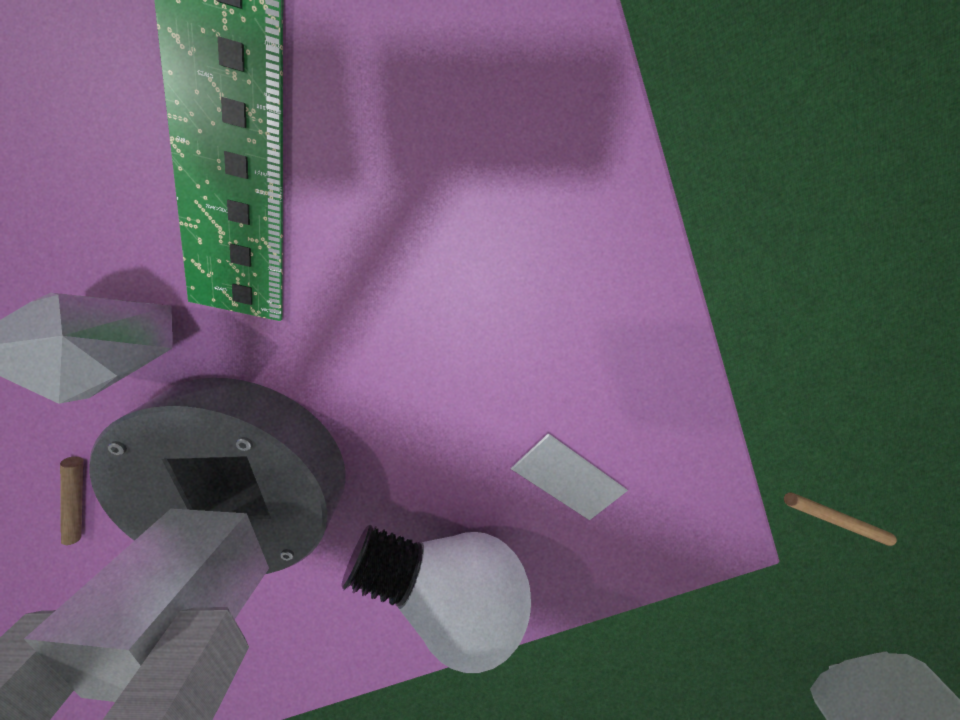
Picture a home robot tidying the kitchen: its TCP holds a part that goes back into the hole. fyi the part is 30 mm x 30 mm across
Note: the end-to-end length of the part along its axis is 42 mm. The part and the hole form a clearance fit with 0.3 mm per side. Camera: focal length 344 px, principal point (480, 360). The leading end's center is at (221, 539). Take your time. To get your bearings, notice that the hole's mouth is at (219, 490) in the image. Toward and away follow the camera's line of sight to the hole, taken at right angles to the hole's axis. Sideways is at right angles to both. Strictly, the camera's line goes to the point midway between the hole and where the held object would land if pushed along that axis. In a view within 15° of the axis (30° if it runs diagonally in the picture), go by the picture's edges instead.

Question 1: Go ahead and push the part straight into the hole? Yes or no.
No. Tilt the part's back end 4° right and 4° toward the camera, pivoting on its leading end. Shift the part 13 mm left and 8 mm toward the camera. Then slide it straight in.
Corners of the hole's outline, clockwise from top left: (164, 460), (245, 458), (268, 517), (195, 519)
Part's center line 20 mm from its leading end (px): (175, 592)
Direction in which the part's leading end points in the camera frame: [0.09, -0.41, 0.91]
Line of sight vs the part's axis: 63°
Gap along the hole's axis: 11 mm
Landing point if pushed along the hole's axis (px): (239, 516)
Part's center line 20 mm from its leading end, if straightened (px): (180, 592)
